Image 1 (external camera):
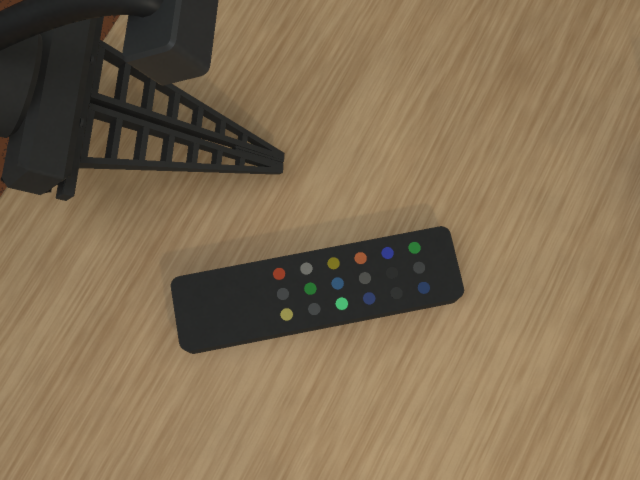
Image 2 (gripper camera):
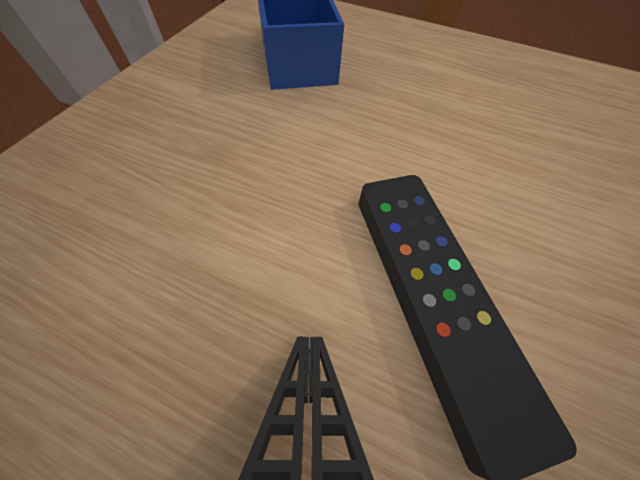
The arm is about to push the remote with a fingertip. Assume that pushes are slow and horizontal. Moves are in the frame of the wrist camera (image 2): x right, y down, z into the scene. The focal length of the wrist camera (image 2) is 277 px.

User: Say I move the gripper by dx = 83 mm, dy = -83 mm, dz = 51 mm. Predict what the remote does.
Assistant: It slides, and turns clockwise by about 30° (seen from above).

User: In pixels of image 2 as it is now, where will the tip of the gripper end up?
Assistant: [430, 194]
